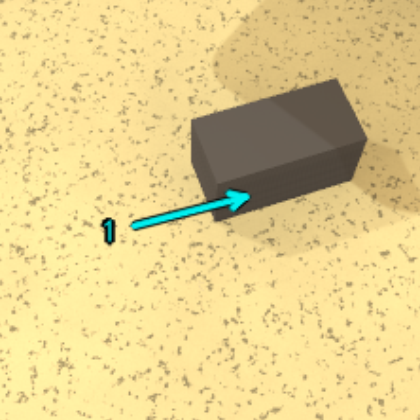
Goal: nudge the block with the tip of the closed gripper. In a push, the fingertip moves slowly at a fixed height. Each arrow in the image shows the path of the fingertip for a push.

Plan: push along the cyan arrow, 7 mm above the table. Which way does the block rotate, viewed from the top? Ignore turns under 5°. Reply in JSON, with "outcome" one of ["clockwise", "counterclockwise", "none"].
{"outcome": "counterclockwise"}
